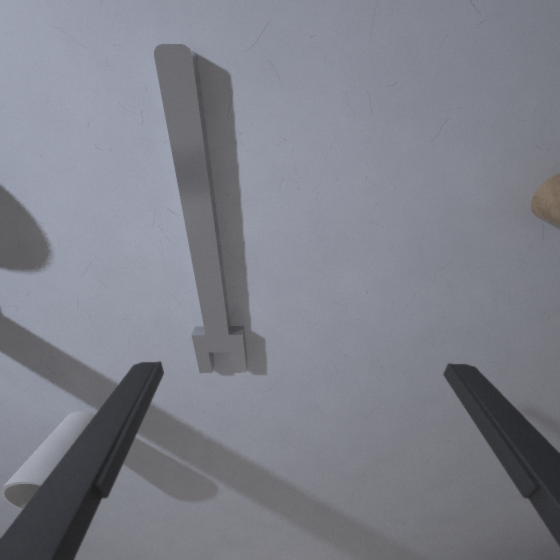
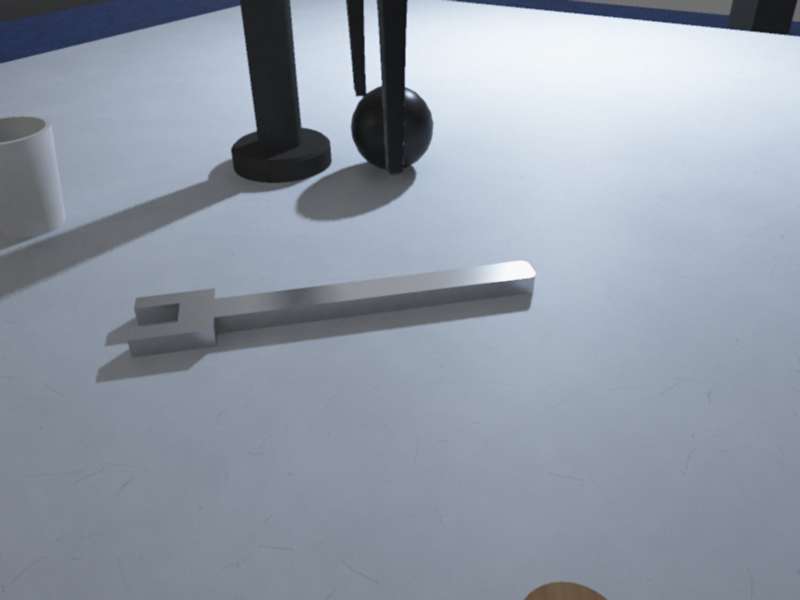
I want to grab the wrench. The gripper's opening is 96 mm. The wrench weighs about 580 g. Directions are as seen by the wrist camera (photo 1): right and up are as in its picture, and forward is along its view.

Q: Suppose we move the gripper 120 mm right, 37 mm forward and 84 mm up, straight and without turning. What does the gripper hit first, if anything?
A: Nothing

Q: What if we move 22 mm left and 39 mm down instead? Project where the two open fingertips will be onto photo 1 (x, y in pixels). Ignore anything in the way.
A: (98, 483) and (380, 483)

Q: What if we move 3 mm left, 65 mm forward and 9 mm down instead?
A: (205, 347) and (372, 349)

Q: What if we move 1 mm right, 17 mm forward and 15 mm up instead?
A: (182, 314) and (421, 316)
